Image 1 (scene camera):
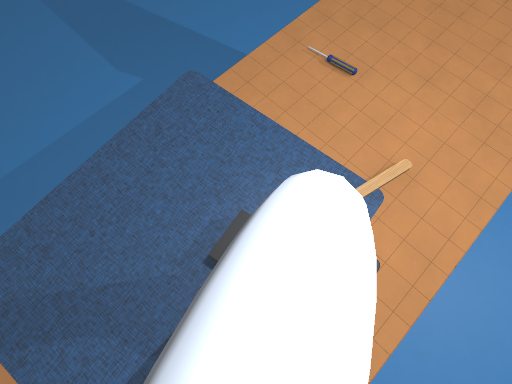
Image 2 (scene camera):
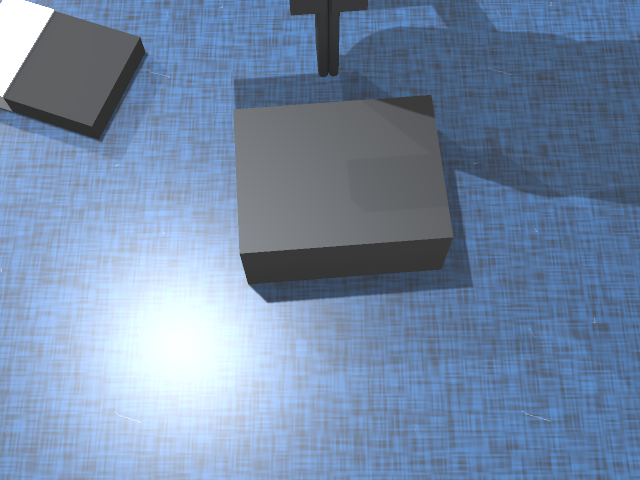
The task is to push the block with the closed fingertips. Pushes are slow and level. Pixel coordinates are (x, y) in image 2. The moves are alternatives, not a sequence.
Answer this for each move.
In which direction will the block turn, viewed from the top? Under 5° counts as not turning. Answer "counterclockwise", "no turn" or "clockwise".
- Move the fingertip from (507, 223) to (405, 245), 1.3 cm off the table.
clockwise
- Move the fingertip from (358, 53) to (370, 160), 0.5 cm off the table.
clockwise
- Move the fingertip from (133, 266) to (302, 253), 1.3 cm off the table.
counterclockwise
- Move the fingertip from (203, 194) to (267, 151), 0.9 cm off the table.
clockwise
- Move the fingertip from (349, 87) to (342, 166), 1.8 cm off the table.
no turn
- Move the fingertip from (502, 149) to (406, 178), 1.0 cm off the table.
no turn
